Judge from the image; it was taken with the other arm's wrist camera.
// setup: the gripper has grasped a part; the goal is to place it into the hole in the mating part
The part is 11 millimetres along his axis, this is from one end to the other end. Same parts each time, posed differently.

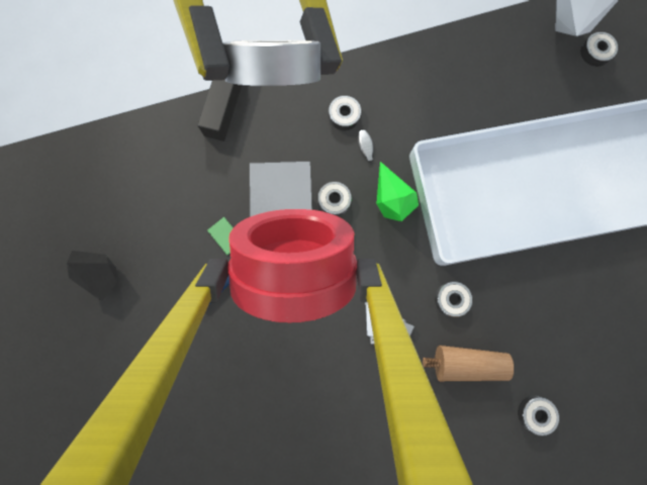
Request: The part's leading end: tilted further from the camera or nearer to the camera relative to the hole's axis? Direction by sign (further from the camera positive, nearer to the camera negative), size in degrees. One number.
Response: 0
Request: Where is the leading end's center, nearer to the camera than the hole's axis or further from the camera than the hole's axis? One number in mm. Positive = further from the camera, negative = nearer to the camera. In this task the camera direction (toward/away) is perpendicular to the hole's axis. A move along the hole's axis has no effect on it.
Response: 0.8
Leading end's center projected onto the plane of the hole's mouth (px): (280, 231)
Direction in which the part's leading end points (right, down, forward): [0.00, 0.89, 0.45]

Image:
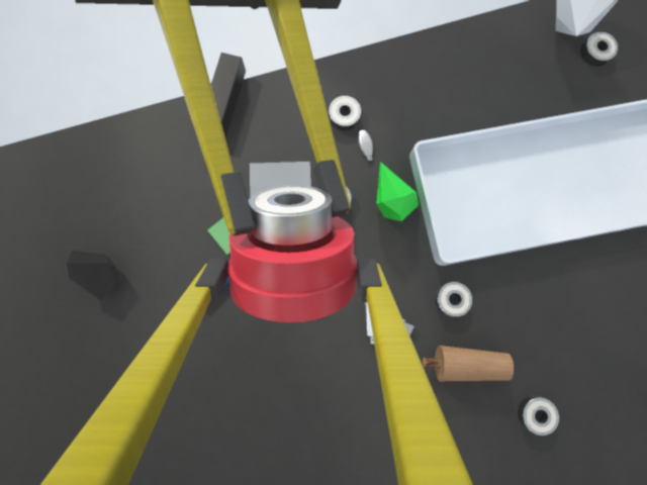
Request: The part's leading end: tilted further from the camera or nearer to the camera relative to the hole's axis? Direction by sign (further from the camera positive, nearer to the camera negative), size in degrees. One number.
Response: 0
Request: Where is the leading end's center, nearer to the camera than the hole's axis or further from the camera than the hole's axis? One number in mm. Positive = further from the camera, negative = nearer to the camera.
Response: 0.4
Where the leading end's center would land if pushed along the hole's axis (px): (291, 231)
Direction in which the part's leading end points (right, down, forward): [0.01, 0.89, 0.45]

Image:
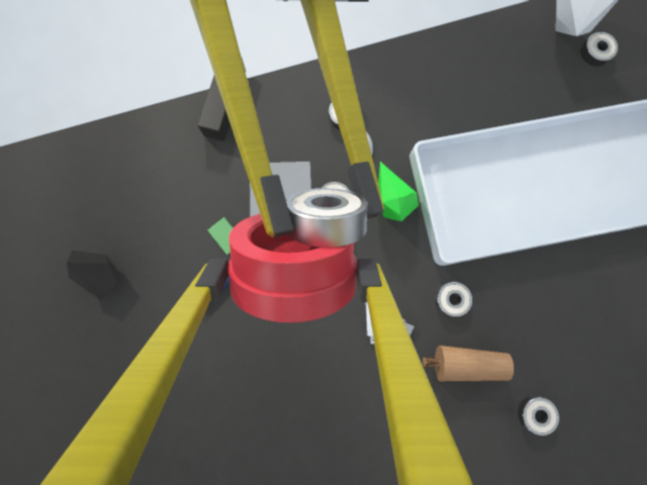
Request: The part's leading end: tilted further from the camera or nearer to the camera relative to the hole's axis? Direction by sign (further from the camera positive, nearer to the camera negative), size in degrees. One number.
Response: 0
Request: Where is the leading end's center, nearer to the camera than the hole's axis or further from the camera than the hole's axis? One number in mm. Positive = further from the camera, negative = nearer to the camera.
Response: 1.7
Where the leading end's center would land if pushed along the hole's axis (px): (326, 229)
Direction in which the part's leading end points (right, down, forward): [0.00, 0.89, 0.45]

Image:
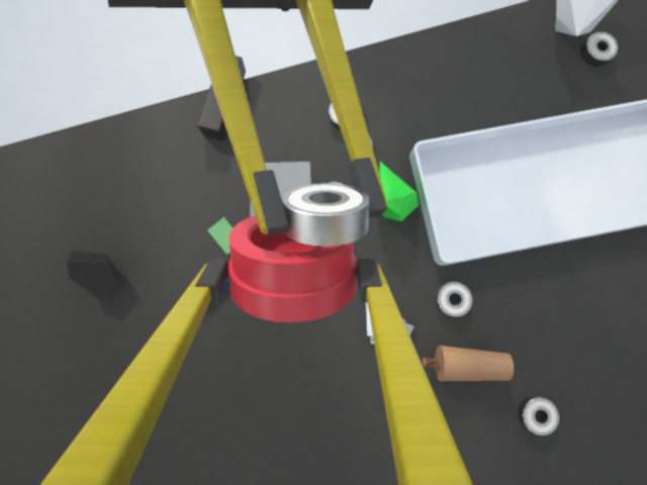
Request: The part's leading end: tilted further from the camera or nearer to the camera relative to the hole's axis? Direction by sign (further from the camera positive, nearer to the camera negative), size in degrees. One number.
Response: 0
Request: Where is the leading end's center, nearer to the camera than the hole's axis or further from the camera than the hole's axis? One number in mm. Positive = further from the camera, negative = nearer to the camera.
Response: -7.7
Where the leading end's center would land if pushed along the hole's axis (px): (325, 240)
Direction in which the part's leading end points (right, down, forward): [0.00, 0.89, 0.45]

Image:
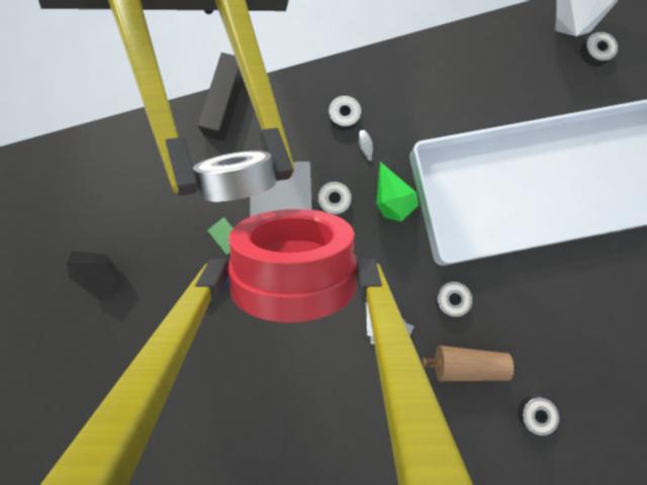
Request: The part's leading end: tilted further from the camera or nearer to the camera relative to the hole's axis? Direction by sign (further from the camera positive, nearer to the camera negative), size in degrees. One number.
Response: -4
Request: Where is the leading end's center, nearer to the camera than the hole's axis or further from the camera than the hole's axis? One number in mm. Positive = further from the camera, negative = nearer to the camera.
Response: 18.1
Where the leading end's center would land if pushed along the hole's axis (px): (240, 216)
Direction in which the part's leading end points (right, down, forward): [0.13, 0.91, 0.40]

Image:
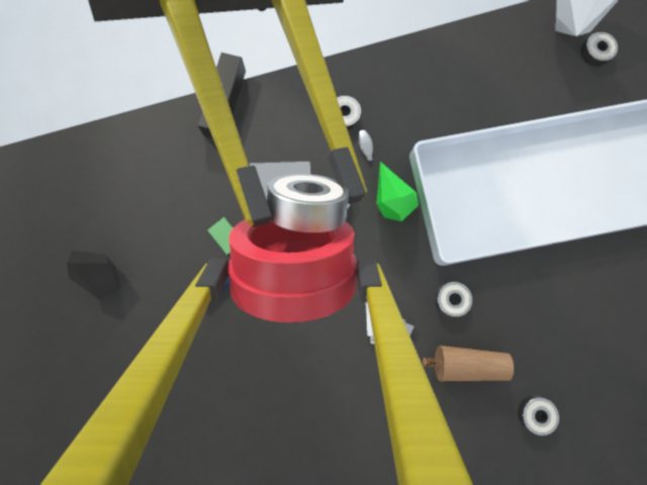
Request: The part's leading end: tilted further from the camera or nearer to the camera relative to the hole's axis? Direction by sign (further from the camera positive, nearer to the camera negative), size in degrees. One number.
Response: 2
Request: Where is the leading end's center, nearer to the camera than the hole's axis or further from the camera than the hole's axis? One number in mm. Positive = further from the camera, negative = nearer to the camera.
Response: 5.1
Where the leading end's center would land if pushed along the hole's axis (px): (306, 226)
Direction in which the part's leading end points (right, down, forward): [-0.10, 0.88, 0.46]

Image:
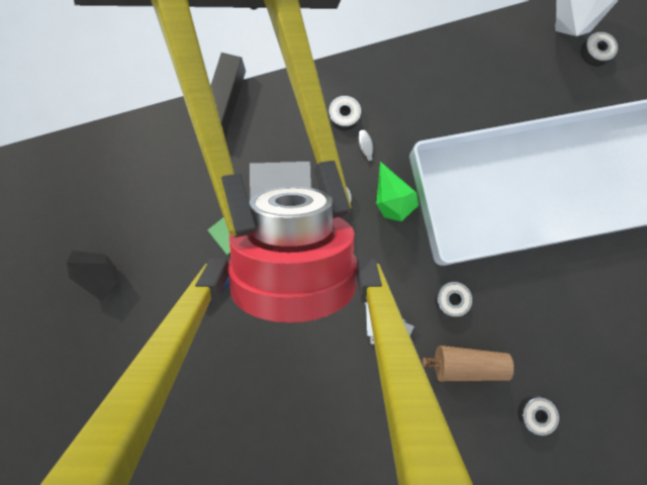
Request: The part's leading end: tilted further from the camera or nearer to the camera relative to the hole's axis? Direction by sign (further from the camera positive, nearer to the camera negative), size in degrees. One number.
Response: 0
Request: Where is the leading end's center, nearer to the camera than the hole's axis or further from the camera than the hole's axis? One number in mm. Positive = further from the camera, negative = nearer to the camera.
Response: 0.0
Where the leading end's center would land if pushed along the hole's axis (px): (291, 232)
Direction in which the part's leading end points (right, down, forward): [0.00, 0.89, 0.45]

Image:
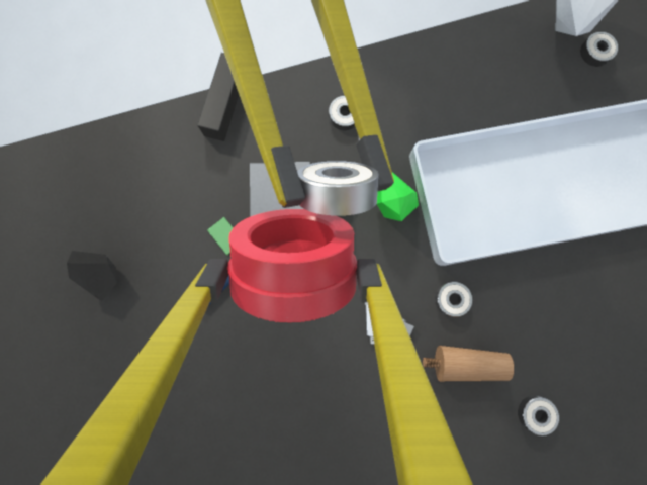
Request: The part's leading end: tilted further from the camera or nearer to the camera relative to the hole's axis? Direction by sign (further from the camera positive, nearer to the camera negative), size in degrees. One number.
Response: 0
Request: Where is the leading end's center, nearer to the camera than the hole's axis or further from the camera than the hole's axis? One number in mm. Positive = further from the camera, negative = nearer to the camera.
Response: 7.3
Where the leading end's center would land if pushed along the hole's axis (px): (336, 223)
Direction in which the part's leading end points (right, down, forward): [0.00, 0.89, 0.45]
